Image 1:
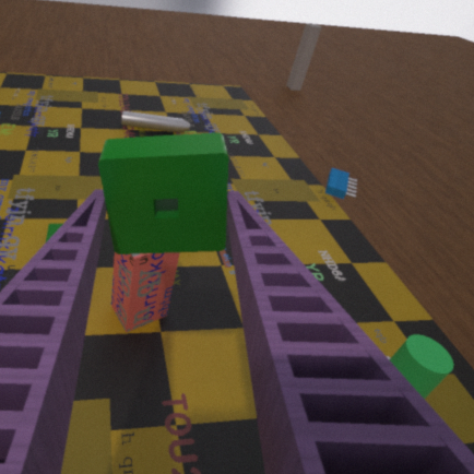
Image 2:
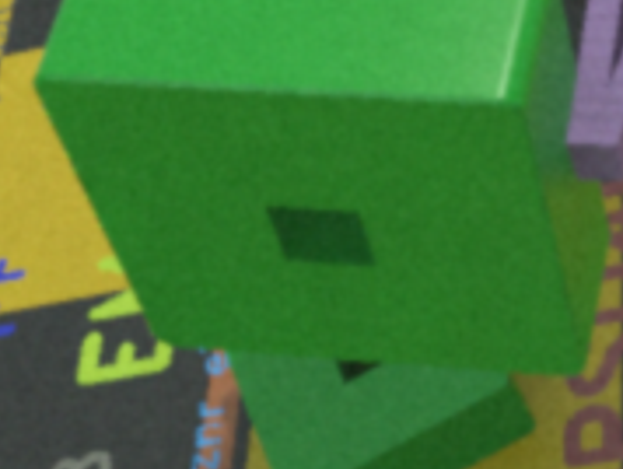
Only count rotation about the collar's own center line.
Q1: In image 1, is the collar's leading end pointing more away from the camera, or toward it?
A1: Away
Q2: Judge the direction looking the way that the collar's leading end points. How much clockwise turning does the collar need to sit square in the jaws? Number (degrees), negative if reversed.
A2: 4
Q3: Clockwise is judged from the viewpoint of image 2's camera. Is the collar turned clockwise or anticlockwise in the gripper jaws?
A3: Clockwise
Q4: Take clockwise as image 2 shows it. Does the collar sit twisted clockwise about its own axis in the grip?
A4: Yes
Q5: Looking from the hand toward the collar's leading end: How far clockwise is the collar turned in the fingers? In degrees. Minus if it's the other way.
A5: -4
